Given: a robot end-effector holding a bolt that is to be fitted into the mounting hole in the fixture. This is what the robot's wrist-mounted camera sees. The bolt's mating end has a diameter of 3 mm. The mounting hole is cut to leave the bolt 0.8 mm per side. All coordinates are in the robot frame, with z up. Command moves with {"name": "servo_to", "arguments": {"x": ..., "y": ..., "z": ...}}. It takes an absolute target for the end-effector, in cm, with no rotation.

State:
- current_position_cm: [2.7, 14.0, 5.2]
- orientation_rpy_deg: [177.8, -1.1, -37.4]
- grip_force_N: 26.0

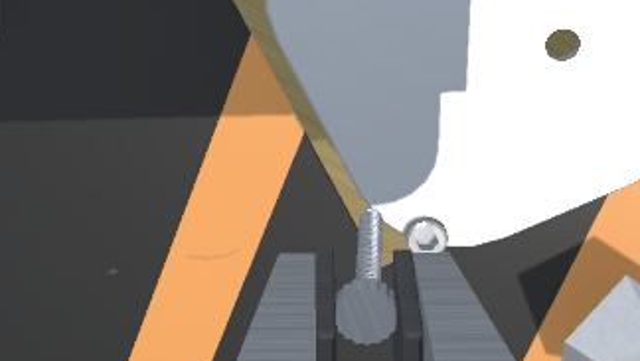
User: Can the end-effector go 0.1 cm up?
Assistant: {"name": "servo_to", "arguments": {"x": 2.7, "y": 14.0, "z": 5.3}}
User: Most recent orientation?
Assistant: [177.8, -1.1, -37.4]
